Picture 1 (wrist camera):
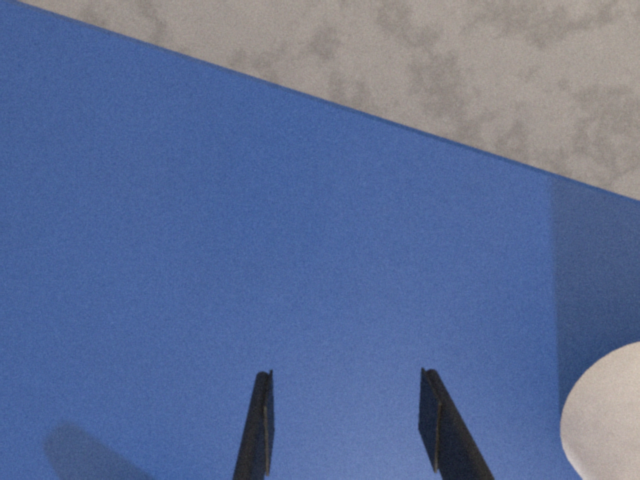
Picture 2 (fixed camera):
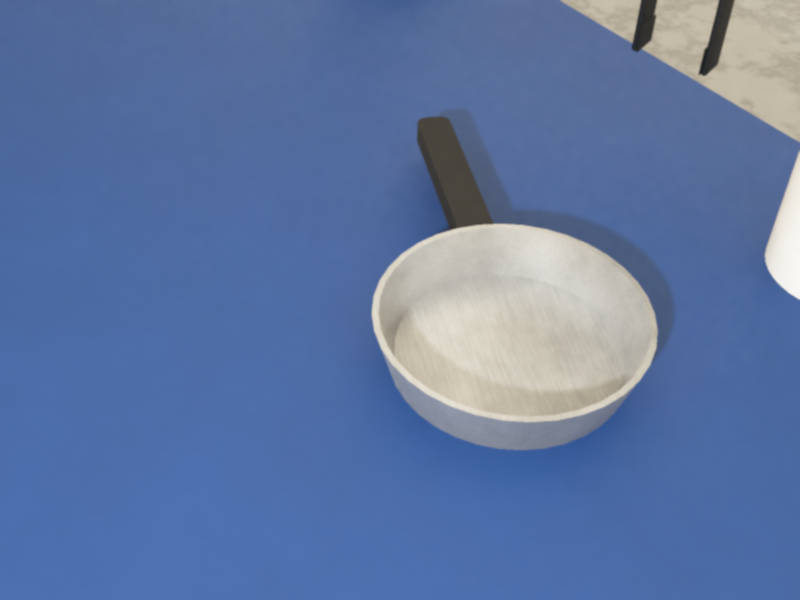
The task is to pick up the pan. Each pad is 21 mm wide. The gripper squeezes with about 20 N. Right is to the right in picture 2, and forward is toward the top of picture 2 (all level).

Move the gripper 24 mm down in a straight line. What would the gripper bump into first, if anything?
Nothing
